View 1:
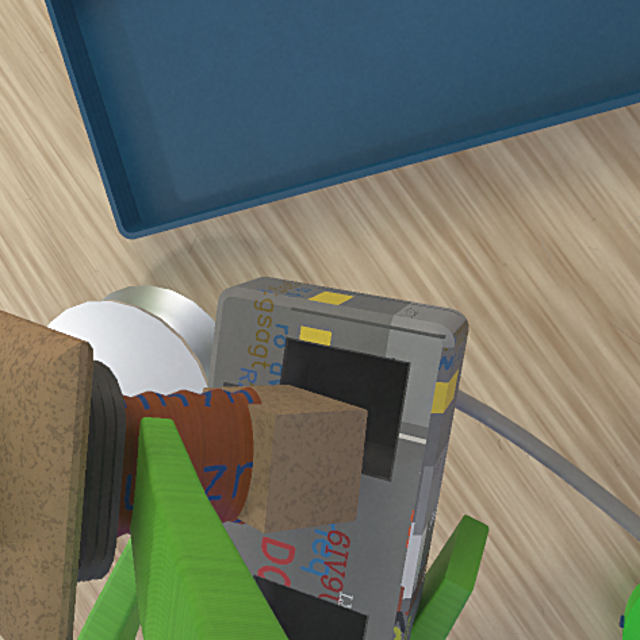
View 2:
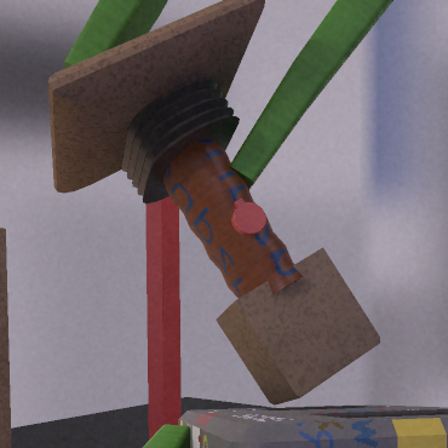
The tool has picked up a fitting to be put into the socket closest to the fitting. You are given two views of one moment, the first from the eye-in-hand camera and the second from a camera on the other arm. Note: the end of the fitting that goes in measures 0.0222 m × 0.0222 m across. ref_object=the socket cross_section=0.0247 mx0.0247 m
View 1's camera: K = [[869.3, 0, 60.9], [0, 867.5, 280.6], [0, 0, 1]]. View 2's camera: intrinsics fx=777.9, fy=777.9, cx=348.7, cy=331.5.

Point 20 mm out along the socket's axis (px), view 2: [316, 320]
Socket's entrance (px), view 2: [318, 407]
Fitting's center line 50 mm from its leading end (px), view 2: [200, 180]
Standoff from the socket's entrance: 7.2 mm
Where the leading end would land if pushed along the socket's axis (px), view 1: [332, 439]
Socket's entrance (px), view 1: [337, 407]
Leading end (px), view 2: [325, 375]
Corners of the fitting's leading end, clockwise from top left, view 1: [293, 387], [367, 411], [356, 516], [284, 482]
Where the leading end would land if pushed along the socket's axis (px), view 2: [326, 408]
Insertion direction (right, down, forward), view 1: [0.53, -0.12, 0.84]
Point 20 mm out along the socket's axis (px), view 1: [310, 432]
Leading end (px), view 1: [323, 449]
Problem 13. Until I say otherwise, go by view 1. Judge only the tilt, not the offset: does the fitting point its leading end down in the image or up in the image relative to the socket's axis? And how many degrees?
Down, 5°
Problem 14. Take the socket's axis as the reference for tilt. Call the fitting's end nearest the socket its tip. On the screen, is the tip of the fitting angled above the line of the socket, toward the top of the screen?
No
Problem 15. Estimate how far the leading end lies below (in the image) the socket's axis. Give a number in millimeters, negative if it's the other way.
7.1
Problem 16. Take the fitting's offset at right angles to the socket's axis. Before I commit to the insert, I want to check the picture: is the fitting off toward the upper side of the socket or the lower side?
It's off toward the lower side in the picture.
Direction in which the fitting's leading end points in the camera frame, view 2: [0.54, 0.84, 0.05]
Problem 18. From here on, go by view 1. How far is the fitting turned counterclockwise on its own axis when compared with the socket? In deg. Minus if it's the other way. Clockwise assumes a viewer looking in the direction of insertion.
5
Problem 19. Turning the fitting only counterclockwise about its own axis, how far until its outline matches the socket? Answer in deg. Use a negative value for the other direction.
-5
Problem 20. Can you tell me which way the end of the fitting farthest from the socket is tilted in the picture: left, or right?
Left
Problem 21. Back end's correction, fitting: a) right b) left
a
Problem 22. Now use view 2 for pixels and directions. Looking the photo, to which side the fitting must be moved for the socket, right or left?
Left
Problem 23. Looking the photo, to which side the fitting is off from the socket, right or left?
Right
